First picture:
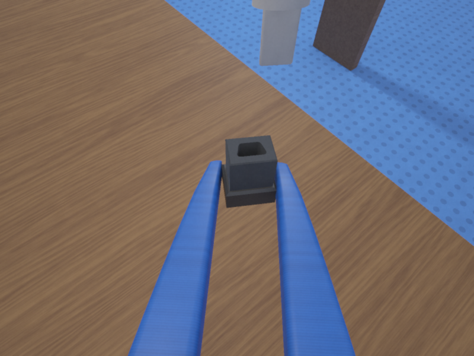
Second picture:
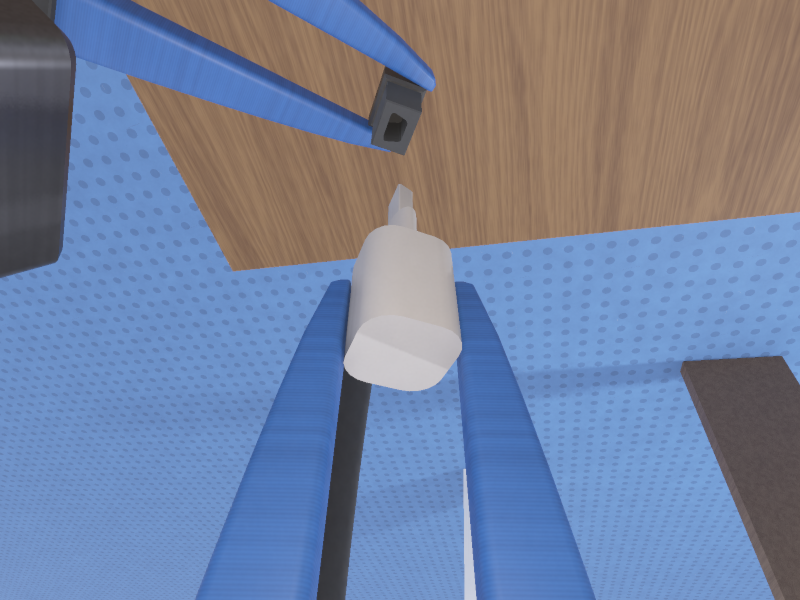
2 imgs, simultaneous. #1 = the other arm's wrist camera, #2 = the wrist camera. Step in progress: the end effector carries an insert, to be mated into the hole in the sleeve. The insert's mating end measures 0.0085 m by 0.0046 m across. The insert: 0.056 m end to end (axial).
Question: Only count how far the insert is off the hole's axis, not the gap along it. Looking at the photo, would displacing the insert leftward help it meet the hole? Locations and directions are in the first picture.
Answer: Yes
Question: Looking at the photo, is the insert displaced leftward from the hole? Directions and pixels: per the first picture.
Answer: No
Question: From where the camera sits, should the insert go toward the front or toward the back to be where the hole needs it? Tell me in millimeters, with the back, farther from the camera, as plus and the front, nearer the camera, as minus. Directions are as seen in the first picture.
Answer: -5.3 mm
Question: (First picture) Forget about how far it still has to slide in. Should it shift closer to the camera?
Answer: Yes
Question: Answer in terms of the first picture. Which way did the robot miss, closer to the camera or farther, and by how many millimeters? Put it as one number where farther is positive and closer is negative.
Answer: +5.3 mm
